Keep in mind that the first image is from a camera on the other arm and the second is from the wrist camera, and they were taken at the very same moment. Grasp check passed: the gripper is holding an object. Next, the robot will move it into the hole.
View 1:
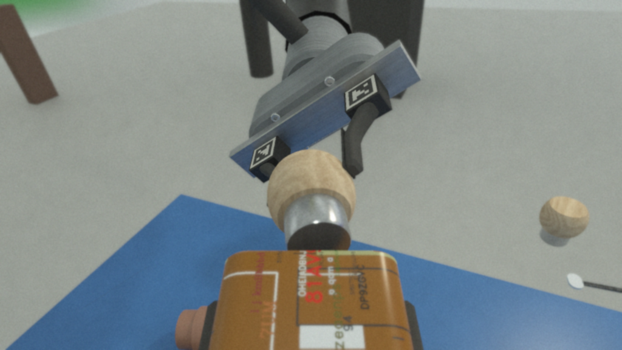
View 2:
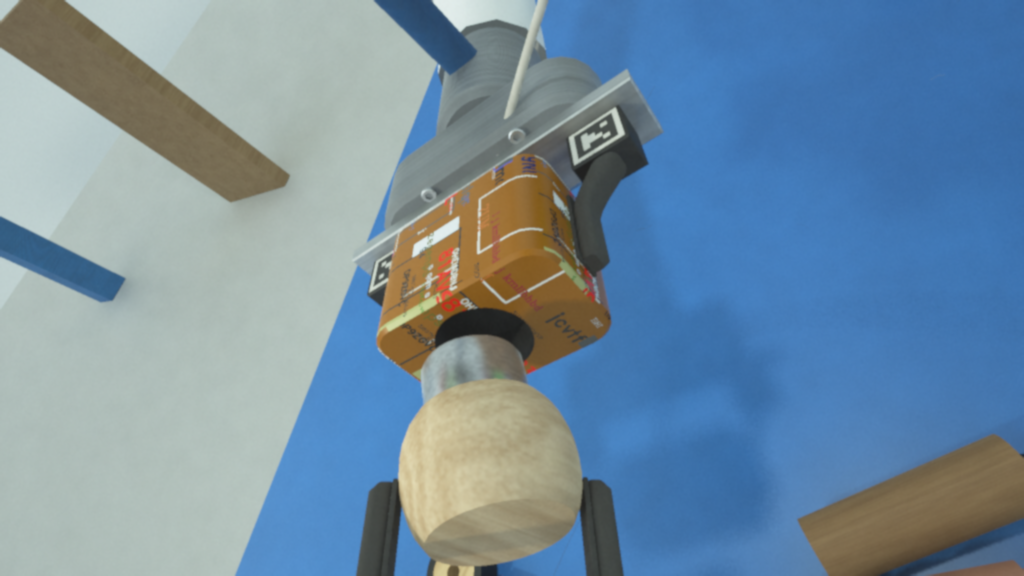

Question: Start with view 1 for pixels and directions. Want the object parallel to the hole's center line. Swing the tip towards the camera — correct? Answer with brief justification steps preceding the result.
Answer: Tip at [319, 245]
30 mm back along its center line: [309, 187]
If it were straight, that would be at [317, 180]
The difference has a component of 6.7 px away from the camera
At about 1.73 px/mm, that's 6.7 / 1.73 = 3.9 mm
Its tail end leans asin(3.9 / 30) = 7° that way, so its tip points towards the camera
So: No
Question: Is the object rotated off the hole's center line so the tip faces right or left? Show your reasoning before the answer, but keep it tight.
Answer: Tip at [319, 245]
30 mm back along its center line: [309, 187]
If it were straight, that would be at [317, 180]
The difference has a component of 8.2 px left
At about 2.52 px/mm, that's 8.2 / 2.52 = 3.3 mm
Its tail end leans asin(3.3 / 30) = 6° that way, so its tip points right
So: Right
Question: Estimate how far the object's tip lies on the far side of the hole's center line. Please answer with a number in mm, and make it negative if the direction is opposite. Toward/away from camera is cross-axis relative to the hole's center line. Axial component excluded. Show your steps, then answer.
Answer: View 1: tip at [319, 245], hole at [319, 279]
View 2: tip at [471, 366], hole at [484, 343]
Let g be the gap along the axis, d the offset away from view 1's camera, and s the offset to the right in view 1
s ≈ 0.2 mm
In view 1 it looks 10.9 mm out along the axis: 0.88 g - 0.47 d = 10.9
In view 2 it looks 5.2 mm out along the axis: 0.75 g + 0.53 d + 0.4 s = 5.2
Solving: g = 10.0 mm, d = -4.5 mm
So: -4.5
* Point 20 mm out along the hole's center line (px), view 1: [318, 228]
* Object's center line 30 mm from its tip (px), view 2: [494, 495]
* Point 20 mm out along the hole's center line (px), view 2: [483, 413]
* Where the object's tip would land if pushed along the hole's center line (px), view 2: [472, 333]
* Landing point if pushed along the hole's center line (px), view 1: [319, 272]
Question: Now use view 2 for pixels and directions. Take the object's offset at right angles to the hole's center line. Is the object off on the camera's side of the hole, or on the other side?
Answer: the camera's side
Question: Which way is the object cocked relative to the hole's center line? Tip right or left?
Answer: Left
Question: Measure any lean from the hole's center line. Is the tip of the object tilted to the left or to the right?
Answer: The tip is tilted to the left.
